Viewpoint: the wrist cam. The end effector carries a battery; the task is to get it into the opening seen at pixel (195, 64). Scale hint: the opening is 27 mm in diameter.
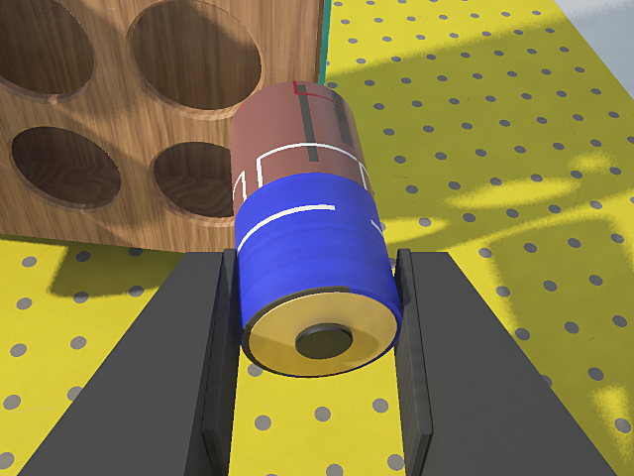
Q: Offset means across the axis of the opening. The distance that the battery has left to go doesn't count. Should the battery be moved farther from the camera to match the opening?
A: No
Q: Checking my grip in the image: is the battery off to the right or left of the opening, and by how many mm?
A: Right, 23 mm
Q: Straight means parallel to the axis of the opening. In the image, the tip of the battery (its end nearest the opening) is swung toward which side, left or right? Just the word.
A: left
